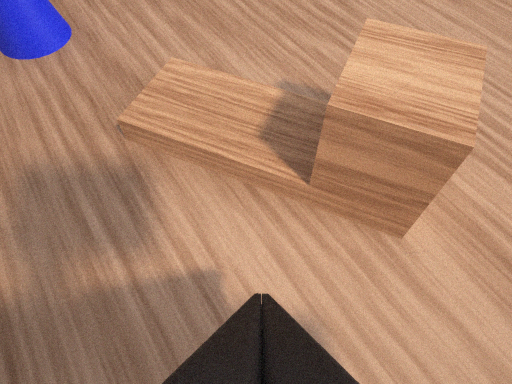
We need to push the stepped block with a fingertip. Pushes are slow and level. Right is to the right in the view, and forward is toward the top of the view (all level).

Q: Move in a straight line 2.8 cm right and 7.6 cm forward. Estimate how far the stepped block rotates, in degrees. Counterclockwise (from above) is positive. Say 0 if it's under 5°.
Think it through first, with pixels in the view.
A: The push goes from (261, 298) to (327, 112).
In the view, it goes mostly up.
The center of mass is at (324, 130). Projected to the push's height, it's at (329, 106).
The push's line passes through the center of mass.
Pushing up, through the center of mass, slides it with almost no turn.
Answer: 0

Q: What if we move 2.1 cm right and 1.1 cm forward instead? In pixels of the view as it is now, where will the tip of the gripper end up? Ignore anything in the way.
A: (328, 263)

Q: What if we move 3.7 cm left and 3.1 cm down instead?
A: (159, 323)

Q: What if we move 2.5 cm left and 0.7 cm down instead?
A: (180, 304)

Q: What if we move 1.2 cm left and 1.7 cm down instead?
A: (225, 312)
